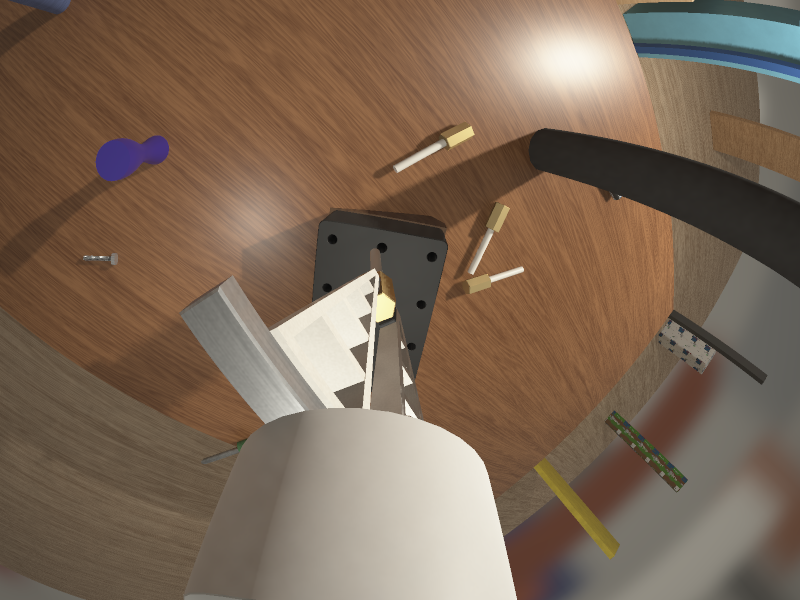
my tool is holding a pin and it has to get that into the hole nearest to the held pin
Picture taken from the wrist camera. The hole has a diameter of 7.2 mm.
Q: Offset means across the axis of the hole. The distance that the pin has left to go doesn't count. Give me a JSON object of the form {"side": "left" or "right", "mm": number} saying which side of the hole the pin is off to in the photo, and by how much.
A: {"side": "left", "mm": 3}

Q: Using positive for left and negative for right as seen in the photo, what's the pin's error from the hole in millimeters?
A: +3 mm

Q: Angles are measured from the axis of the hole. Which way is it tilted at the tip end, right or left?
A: left

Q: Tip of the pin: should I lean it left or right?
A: Right.

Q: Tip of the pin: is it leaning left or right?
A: Left.

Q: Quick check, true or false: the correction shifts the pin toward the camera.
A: True

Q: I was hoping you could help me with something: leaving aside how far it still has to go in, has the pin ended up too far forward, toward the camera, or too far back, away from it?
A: back
